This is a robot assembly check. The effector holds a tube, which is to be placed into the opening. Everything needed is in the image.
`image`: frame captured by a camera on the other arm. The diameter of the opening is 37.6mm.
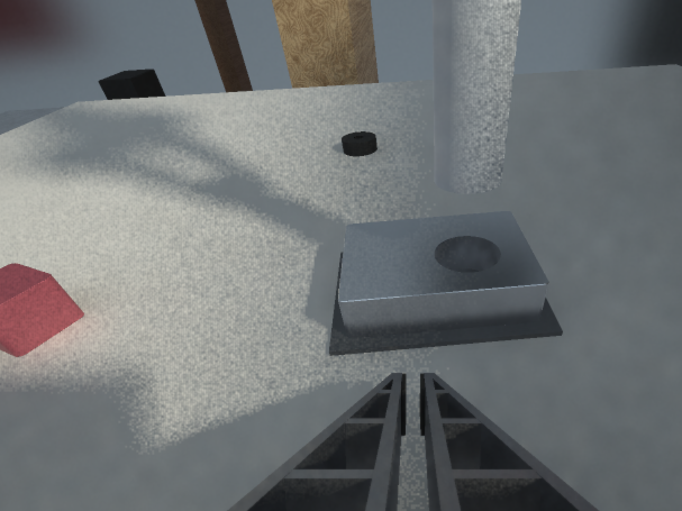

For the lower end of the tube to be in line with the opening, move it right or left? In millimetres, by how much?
1.6 mm right

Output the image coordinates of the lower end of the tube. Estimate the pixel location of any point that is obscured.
[467, 179]

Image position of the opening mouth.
[467, 253]

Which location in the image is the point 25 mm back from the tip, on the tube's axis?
[470, 123]

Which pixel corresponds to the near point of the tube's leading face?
[466, 194]

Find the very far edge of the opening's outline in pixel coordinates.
[467, 236]

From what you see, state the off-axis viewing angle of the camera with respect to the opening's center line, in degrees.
57

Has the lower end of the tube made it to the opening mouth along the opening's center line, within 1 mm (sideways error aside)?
no

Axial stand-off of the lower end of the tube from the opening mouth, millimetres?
42.4 mm

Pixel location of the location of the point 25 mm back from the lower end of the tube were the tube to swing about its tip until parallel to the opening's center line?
[470, 123]

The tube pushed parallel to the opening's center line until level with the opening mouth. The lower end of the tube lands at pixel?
[464, 253]

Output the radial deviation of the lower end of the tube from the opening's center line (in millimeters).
1.6
